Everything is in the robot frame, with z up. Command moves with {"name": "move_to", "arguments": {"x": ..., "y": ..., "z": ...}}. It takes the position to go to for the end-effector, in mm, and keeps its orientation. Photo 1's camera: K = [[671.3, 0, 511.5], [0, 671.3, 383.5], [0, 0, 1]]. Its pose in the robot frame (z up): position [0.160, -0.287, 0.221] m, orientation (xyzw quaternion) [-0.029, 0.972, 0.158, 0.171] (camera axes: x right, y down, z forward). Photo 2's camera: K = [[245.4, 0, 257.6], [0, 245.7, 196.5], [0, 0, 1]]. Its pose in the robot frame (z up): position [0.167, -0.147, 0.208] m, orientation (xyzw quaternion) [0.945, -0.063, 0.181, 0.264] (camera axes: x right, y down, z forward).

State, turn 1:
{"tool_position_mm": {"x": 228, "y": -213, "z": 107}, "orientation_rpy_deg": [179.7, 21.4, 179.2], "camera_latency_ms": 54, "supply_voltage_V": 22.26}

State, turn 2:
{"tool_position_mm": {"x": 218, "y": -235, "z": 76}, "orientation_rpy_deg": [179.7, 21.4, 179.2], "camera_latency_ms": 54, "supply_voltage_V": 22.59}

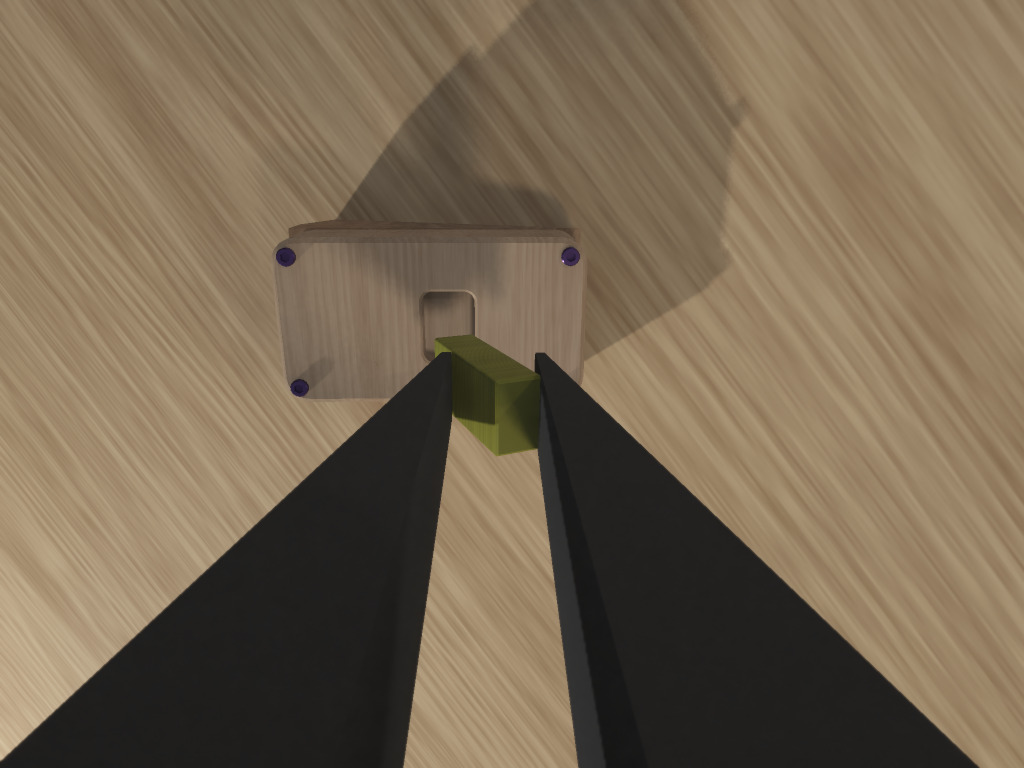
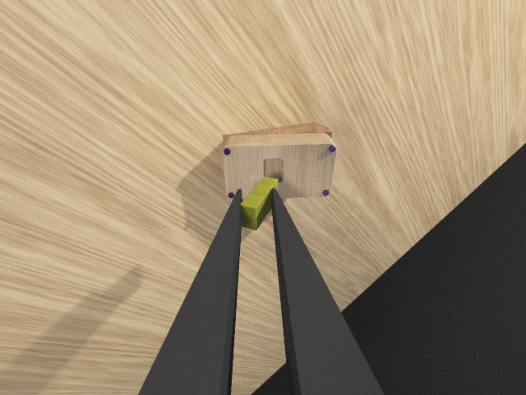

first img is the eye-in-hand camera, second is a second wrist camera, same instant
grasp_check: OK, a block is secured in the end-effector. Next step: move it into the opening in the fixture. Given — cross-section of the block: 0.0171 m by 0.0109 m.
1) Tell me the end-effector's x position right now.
218 mm
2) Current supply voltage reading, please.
22.59 V
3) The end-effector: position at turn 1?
{"x": 228, "y": -213, "z": 107}
